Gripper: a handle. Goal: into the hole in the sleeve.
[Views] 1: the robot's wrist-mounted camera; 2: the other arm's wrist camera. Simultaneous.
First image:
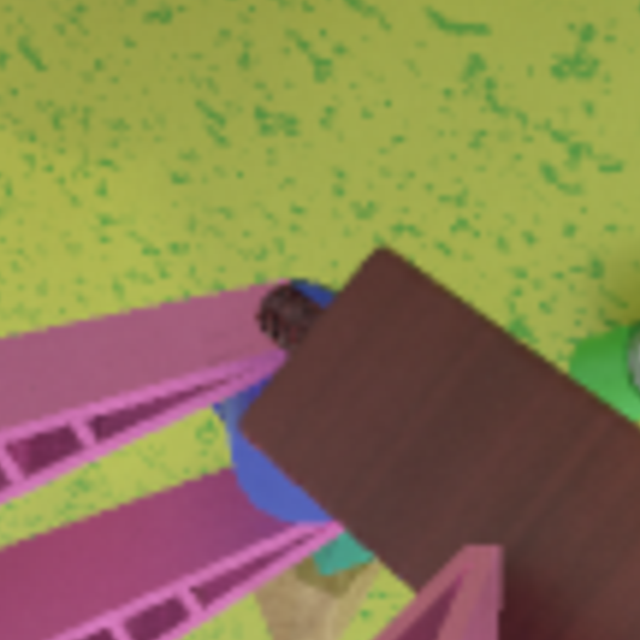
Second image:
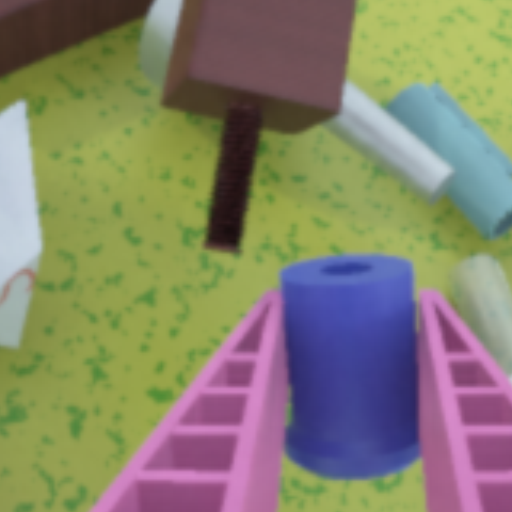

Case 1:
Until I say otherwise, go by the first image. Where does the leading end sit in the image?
(280, 310)

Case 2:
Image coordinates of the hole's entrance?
(315, 449)

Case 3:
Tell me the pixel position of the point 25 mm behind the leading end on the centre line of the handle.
(404, 411)

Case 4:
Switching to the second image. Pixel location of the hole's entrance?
(346, 268)

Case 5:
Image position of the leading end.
(221, 250)

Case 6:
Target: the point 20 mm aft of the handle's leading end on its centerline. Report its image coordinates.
(245, 110)

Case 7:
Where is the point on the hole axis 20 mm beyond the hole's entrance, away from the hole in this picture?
(335, 119)

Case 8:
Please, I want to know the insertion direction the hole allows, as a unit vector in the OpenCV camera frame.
[0.07, 0.98, 0.21]

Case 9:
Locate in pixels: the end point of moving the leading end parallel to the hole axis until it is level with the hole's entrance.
(223, 270)

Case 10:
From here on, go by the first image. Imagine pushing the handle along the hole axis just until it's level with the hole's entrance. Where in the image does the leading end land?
(277, 301)

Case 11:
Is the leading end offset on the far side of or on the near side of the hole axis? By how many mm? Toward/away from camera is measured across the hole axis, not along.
17 mm to the near side

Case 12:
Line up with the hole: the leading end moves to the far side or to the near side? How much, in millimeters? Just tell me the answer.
17 mm to the far side

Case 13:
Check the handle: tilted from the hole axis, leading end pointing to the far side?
no

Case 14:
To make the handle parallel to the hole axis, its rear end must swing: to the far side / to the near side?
near side

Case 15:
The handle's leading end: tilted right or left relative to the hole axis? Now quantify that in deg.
19 deg left

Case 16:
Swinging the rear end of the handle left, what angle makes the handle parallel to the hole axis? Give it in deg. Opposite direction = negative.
+19
